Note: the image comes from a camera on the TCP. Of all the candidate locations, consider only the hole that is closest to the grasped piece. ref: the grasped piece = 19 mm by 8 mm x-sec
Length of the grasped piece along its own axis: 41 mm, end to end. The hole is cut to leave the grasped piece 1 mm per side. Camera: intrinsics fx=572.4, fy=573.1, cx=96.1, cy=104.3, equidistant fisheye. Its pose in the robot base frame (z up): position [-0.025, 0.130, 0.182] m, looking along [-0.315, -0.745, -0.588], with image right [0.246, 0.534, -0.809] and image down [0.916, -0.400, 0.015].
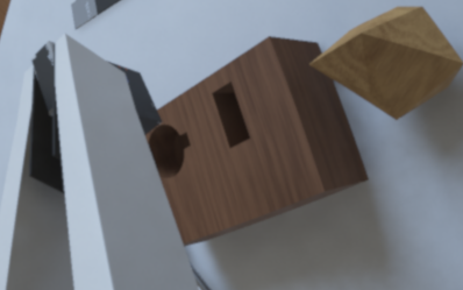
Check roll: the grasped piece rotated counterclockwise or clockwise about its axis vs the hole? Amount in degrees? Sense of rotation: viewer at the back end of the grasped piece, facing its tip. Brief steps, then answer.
Across its tip, its midline runs from (135, 110) to (150, 98)
Matched to the hole, that would run from (135, 108) to (151, 100)
So it's rolled about 12° counterclockwise
Final answer: counterclockwise, 12 degrees
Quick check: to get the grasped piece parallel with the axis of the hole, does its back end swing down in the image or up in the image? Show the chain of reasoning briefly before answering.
Tip at (143, 104)
30 mm back along its center line: (75, 84)
If it were straight, that would be at (61, 105)
The difference has a component of 20.1 px up in the image
At about 3.62 px/mm, that's 20.1 / 3.62 = 5.6 mm
Its back end leans asin(5.6 / 30) = 11° that way, so its tip points down in the image
Final answer: down
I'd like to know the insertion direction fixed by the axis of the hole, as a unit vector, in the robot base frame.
[0.00, 0.00, -1.00]
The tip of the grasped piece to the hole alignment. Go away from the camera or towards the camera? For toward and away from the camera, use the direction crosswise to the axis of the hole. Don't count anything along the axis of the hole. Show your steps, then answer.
Tip at (143, 104), hole at (230, 115)
Gap along the axis ≈ 34.9 mm
Pushed straight in, it lands at (218, 102)
Its miss has a component of 12.2 px away from the camera
Scale that way ≈ 2.14 px/mm
Offset = 12.2 / 2.14 = 5.7 mm
Final answer: towards
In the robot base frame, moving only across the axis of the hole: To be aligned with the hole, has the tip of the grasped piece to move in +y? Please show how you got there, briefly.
Move down in the image ≈ 4.4 mm, along [0.93, -0.37, 0.00]
Move away from the camera ≈ -5.7 mm, along [-0.37, -0.93, 0.00]
y: 4.4 × -0.37 + -5.7 × -0.93 = 3.7 mm
Final answer: yes
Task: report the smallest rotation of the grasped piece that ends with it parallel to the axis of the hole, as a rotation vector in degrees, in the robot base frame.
[14, 6, 0]
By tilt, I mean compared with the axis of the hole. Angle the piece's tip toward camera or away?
toward
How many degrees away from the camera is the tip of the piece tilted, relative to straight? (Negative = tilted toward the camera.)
11°
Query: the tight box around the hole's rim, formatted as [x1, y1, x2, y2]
[211, 81, 250, 148]
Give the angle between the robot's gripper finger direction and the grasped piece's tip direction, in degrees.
69 degrees
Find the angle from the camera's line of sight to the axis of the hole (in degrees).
41 degrees
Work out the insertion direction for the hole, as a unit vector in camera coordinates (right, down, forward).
[0.81, -0.01, 0.59]
